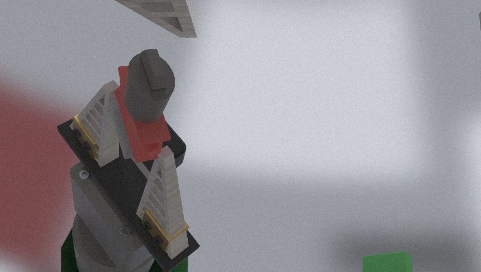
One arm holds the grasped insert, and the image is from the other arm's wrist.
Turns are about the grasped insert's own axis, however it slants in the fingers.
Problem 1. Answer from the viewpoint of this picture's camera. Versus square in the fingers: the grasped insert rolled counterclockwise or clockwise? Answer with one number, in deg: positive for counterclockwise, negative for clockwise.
-20

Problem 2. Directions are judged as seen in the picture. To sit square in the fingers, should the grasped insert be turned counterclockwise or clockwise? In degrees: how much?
20° counterclockwise
